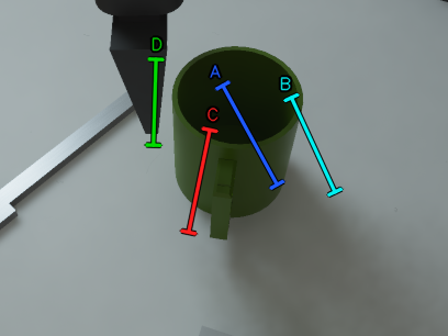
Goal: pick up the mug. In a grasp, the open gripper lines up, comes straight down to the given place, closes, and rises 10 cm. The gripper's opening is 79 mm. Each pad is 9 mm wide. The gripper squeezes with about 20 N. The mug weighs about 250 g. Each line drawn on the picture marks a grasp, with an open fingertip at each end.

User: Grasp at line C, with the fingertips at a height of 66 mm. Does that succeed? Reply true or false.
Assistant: true
